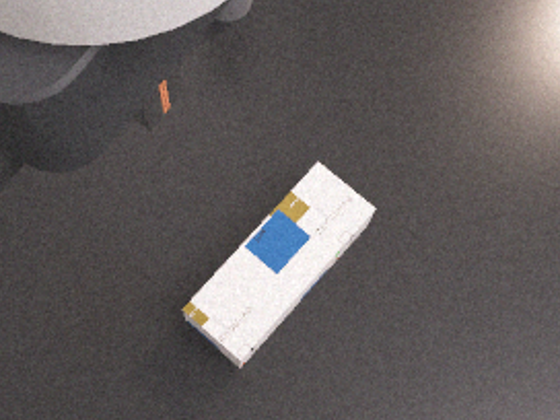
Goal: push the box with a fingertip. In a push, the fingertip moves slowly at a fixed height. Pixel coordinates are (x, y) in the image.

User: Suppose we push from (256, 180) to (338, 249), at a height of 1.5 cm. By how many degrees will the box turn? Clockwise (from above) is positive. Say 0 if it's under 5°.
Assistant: 40
